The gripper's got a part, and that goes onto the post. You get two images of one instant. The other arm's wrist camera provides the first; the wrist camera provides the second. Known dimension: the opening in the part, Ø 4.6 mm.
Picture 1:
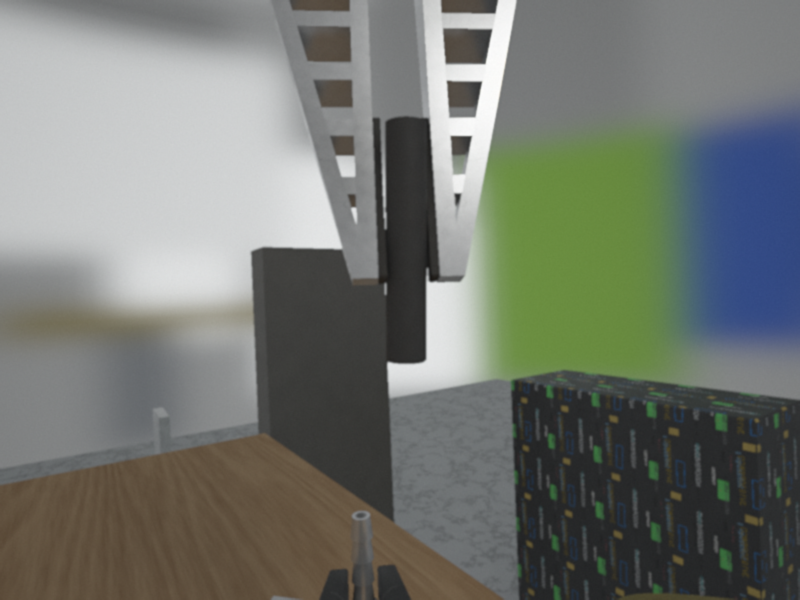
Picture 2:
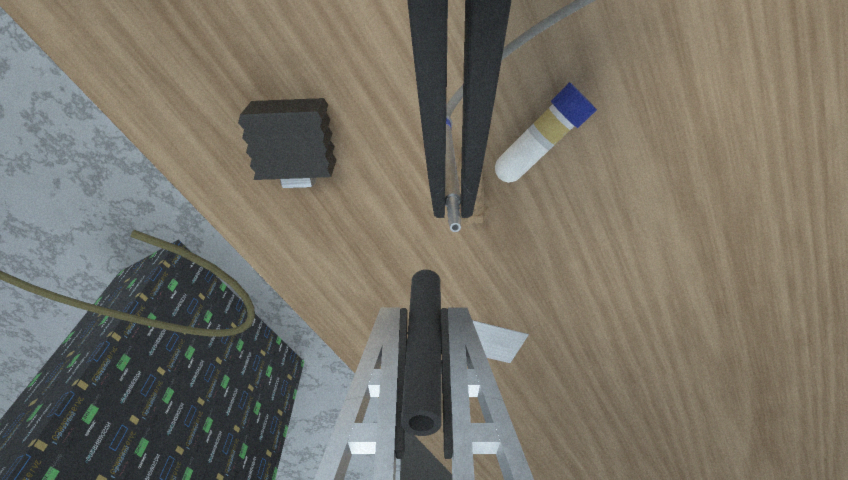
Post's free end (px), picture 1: (360, 515)
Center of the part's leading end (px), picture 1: (406, 361)
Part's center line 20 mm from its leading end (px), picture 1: (406, 249)
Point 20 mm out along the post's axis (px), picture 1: (357, 408)
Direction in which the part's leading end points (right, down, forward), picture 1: [0.00, 1.00, 0.04]
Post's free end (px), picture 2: (455, 227)
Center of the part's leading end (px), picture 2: (426, 280)
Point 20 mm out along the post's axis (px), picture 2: (459, 265)
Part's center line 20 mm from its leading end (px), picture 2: (424, 336)
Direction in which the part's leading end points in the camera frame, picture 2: [0.02, -0.54, 0.84]
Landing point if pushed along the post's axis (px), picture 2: (425, 223)
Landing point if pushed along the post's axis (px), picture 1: (410, 515)
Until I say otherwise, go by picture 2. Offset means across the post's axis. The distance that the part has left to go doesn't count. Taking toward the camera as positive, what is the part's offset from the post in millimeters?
2.0 mm
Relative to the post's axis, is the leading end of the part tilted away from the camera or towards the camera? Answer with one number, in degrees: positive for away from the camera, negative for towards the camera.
0
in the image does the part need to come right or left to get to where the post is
right
